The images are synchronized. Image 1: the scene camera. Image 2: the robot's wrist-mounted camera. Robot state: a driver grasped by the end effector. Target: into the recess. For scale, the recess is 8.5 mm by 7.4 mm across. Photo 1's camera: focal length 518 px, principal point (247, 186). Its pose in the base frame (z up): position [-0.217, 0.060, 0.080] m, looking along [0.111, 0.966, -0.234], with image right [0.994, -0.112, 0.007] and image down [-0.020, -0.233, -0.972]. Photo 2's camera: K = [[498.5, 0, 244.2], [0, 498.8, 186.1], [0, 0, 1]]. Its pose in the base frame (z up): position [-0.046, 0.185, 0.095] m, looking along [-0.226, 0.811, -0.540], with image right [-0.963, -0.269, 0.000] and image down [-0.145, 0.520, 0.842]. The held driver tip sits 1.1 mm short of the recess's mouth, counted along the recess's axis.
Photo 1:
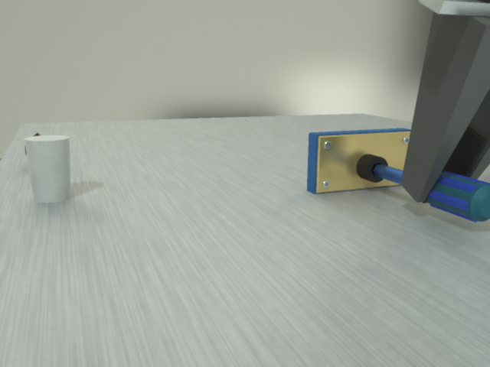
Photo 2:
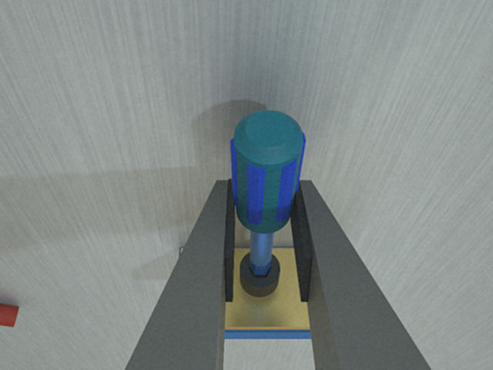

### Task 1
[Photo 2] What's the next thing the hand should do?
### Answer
It's lined up and straight, so push it straight in.

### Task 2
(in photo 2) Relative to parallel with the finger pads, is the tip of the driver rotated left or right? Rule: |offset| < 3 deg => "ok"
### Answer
ok
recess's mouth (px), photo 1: (377, 169)
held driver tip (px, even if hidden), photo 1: (378, 170)
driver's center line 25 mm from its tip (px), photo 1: (404, 178)
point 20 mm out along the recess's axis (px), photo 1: (398, 176)
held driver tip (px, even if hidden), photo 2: (260, 267)
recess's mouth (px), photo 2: (259, 268)
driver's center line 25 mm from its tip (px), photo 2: (261, 238)
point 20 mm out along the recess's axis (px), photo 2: (261, 246)
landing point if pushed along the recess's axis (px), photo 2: (259, 268)
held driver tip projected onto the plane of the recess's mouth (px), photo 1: (377, 169)
